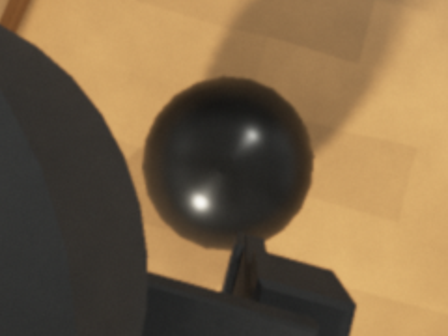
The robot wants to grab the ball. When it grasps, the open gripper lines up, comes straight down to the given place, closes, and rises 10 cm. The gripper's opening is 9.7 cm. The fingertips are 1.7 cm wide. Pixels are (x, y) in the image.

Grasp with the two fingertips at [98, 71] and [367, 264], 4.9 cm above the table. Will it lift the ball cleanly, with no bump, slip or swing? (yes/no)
no
